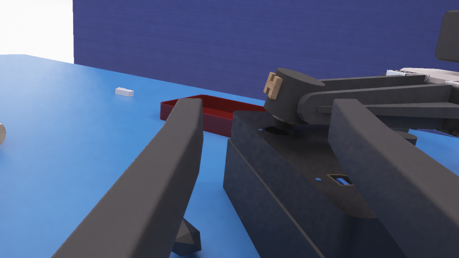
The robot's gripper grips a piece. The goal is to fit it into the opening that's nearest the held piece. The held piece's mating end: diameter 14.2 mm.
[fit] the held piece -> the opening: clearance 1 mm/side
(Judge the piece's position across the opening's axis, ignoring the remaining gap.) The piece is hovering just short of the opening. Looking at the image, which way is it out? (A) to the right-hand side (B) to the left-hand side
A
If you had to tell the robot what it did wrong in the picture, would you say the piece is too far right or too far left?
I'd say it's too far right.
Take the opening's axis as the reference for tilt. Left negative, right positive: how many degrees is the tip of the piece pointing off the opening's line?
-12°
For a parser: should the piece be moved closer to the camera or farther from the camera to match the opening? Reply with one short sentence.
It should be moved closer to the camera.
